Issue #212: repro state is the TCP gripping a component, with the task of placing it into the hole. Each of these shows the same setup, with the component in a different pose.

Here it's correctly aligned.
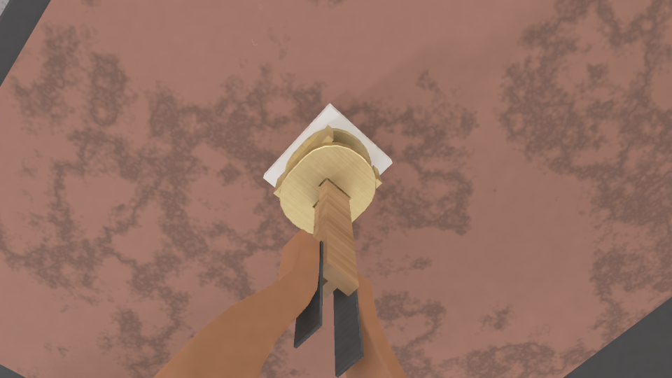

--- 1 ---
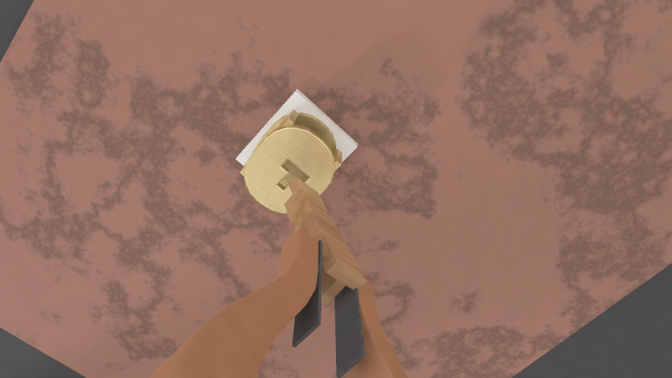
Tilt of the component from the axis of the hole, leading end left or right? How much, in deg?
17 degrees left
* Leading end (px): (296, 195)
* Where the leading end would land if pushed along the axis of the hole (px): (301, 180)
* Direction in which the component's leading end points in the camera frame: [-0.26, -0.40, 0.88]

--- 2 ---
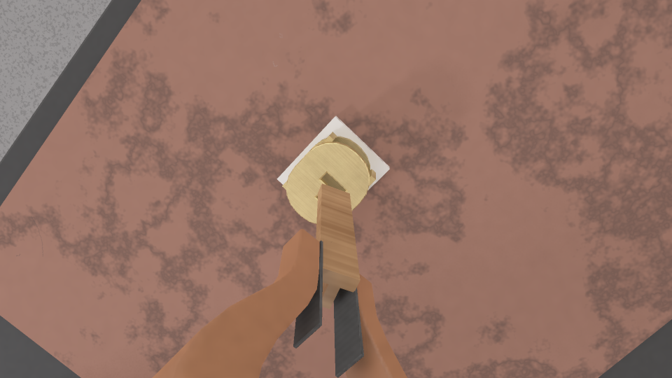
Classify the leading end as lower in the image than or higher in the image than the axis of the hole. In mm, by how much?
3 mm higher
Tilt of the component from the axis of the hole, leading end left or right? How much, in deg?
6 degrees left
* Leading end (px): (330, 201)
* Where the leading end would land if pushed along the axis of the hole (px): (336, 185)
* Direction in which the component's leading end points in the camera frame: [-0.02, -0.38, 0.92]

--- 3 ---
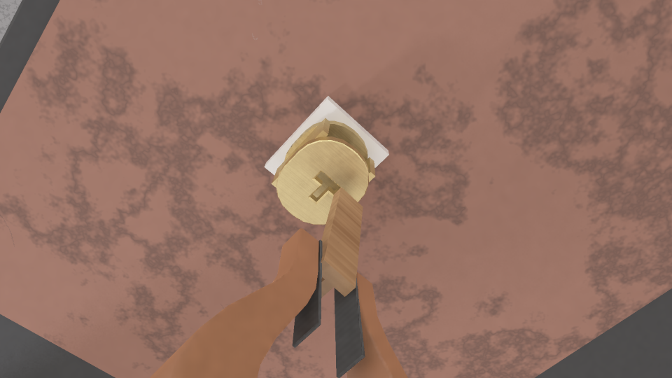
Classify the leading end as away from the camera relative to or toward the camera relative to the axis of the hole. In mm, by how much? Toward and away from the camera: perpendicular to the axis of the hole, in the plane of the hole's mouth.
2 mm away
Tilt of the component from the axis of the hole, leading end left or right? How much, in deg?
3 degrees right
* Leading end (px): (341, 206)
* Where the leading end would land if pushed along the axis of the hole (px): (342, 196)
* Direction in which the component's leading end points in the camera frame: [0.09, -0.33, 0.94]

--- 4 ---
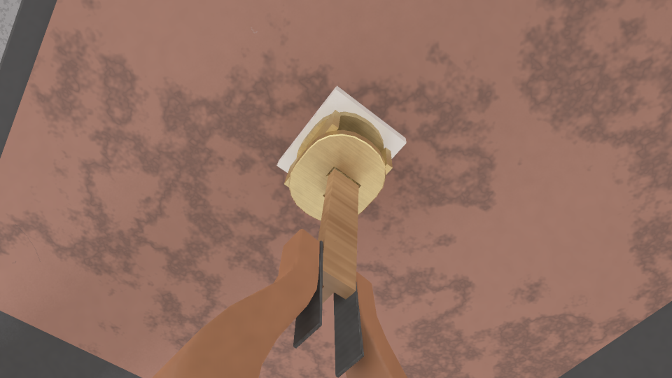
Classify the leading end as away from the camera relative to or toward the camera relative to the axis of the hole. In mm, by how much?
0 mm
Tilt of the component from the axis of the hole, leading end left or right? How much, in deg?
0 degrees
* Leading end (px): (337, 187)
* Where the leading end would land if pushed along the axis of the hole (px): (337, 187)
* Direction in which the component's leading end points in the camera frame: [0.06, -0.48, 0.87]

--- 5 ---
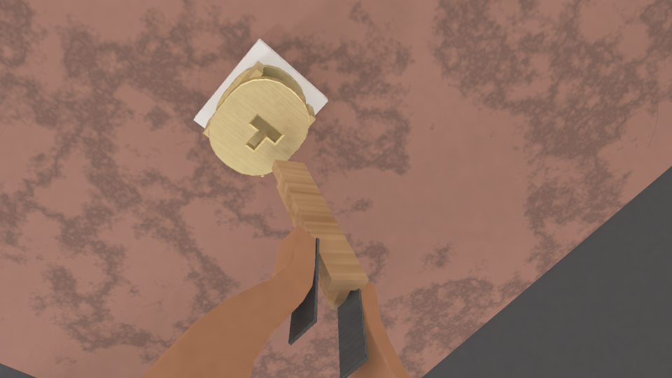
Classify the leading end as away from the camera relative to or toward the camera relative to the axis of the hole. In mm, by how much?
11 mm away
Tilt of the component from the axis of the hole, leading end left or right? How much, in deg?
15 degrees left
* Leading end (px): (285, 174)
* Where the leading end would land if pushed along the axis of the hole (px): (284, 163)
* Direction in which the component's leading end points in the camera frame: [-0.35, -0.58, 0.74]
